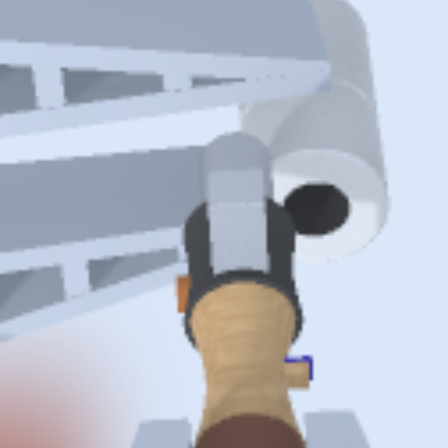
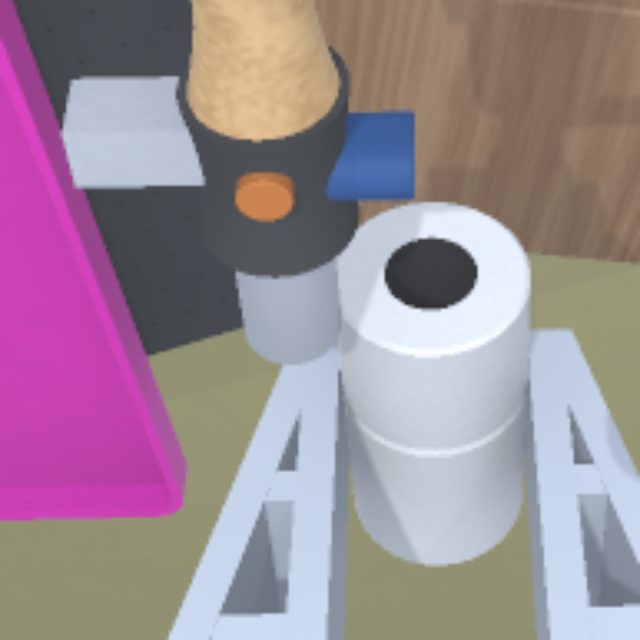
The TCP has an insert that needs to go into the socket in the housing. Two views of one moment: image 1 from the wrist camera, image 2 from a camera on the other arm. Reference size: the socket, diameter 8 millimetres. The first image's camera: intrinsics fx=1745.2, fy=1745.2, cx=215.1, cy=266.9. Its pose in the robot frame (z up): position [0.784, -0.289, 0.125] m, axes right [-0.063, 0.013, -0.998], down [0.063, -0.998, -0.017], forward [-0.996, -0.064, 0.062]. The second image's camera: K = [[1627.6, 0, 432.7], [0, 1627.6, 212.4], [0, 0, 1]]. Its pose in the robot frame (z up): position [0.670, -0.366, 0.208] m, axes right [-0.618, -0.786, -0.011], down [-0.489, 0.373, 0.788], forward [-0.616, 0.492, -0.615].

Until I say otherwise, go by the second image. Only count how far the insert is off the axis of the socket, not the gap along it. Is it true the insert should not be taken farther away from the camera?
No
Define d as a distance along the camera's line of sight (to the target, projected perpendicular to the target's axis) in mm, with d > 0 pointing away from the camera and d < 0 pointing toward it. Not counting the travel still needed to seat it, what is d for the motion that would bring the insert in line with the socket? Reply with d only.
7.9
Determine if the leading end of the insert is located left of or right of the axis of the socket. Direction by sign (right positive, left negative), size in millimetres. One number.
-11.6
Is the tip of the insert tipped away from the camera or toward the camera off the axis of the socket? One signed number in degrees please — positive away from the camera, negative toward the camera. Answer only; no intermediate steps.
-1
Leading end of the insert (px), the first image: (235, 159)
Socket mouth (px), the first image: (315, 209)
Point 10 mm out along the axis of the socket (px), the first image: (320, 266)
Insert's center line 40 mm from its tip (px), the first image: (248, 421)
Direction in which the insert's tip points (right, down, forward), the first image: [-0.02, -0.65, 0.76]
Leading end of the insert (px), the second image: (293, 328)
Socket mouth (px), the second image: (430, 273)
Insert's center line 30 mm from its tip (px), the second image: (258, 46)
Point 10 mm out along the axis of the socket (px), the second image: (428, 194)
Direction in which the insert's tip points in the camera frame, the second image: [0.02, 0.67, 0.74]
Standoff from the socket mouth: 4.2 mm
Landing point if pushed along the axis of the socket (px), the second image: (298, 359)
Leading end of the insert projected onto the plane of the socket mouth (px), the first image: (235, 136)
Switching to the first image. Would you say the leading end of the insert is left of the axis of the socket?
Yes
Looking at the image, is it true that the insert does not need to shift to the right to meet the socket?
No
